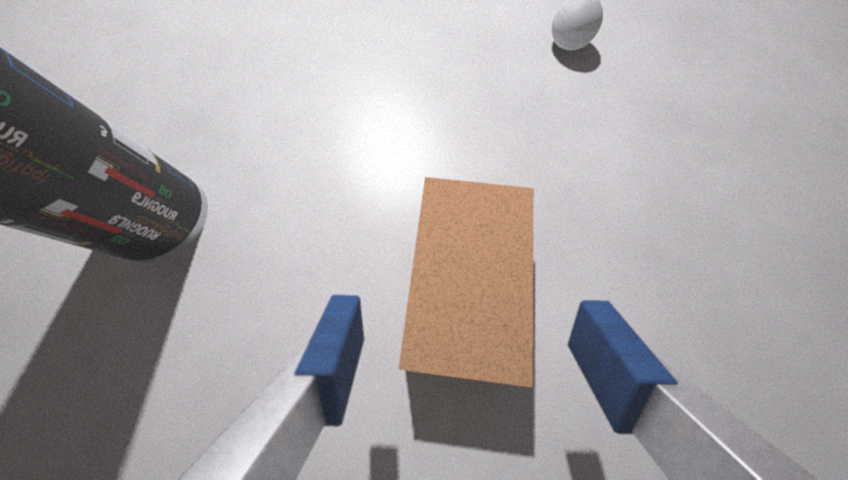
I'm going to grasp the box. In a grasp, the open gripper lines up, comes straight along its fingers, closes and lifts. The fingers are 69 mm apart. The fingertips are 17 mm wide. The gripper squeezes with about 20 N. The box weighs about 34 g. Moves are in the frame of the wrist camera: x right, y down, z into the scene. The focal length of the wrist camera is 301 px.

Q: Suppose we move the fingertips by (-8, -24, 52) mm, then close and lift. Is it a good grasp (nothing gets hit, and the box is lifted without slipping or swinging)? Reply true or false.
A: false

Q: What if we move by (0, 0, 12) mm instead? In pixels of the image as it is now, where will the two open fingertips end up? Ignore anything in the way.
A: (369, 310) and (556, 314)
